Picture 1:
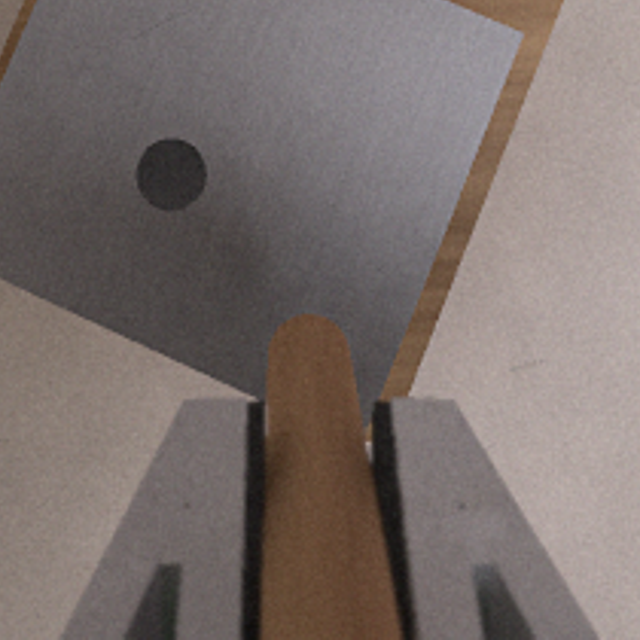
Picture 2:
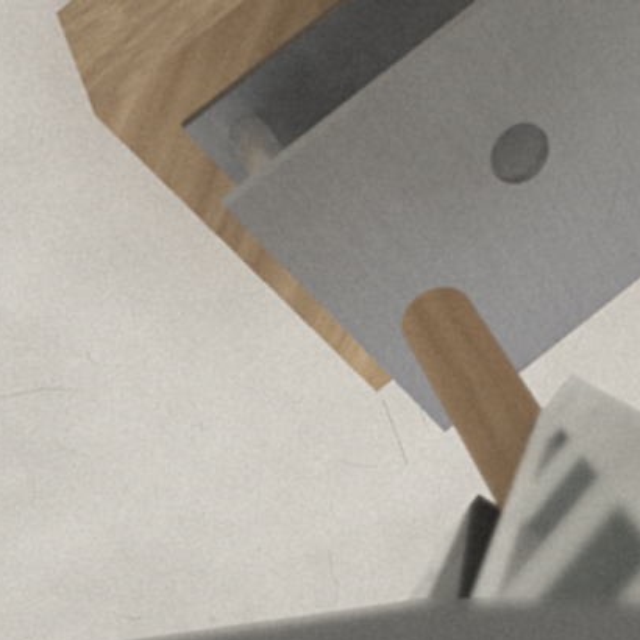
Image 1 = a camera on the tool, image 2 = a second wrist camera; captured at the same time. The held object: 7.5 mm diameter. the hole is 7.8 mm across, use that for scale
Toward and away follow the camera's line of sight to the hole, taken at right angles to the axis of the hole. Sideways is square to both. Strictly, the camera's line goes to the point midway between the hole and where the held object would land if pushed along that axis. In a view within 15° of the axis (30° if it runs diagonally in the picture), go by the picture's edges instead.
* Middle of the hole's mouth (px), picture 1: (171, 174)
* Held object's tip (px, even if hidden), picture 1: (308, 353)
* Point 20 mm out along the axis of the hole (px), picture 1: (142, 208)
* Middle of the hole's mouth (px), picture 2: (520, 154)
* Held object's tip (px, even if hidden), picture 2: (434, 314)
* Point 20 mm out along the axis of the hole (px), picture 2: (604, 231)
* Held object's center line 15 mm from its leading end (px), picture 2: (490, 405)
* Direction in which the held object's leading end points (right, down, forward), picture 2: [-0.42, -0.59, 0.69]
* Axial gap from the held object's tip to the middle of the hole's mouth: 20.2 mm
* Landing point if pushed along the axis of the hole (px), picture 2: (367, 222)
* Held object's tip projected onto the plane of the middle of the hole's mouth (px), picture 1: (313, 296)

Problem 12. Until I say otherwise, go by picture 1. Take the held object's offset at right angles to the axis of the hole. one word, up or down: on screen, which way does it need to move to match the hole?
up

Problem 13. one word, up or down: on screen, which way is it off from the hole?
down

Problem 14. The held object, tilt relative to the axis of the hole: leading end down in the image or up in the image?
Up

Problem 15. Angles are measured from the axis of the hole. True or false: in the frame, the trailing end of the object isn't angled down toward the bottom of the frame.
False

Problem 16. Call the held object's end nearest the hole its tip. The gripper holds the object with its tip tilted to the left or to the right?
The tip is tilted to the left.

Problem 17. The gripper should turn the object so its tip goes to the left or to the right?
So the tip goes to the right.

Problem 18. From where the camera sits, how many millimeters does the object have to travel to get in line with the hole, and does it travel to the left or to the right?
15.6 mm, to the left

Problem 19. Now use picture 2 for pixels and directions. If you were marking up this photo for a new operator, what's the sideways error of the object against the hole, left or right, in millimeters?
Left, 18.7 mm

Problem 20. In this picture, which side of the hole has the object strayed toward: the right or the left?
It has strayed toward the left.
